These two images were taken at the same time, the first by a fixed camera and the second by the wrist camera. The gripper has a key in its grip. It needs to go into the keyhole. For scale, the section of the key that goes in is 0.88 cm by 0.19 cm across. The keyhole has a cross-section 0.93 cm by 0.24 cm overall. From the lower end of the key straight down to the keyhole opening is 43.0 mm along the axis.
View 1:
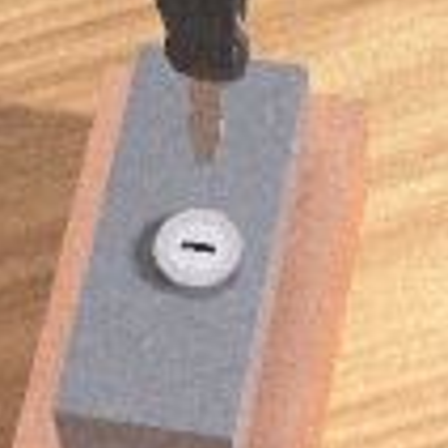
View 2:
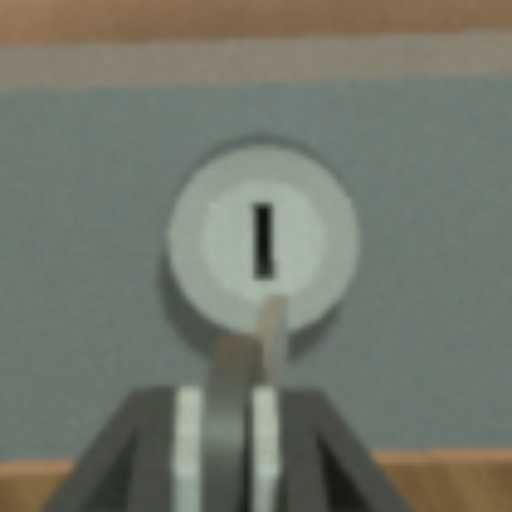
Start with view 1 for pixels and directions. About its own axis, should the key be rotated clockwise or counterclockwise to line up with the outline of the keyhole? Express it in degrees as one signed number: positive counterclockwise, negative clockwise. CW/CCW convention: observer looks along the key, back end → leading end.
2
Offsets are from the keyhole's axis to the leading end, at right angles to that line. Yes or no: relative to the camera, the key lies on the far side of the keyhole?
No
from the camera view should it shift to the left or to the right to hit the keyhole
to the left
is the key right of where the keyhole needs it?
yes
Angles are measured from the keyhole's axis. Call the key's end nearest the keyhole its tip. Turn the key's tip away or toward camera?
away
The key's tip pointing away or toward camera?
toward
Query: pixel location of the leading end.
(200, 161)
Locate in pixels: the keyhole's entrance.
(198, 247)
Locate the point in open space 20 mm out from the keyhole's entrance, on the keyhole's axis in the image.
(194, 206)
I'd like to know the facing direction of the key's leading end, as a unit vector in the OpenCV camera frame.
[-0.05, 0.51, 0.86]
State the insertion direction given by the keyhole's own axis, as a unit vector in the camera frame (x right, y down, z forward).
[0.03, 0.43, 0.90]
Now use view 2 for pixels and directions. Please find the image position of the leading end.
(278, 332)
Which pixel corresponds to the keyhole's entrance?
(263, 241)
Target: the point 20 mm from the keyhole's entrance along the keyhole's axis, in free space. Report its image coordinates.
(266, 289)
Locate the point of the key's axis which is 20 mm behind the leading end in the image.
(260, 391)
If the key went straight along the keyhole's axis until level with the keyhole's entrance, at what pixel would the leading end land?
(269, 218)
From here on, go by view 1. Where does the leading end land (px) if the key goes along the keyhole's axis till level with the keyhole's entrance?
(207, 251)
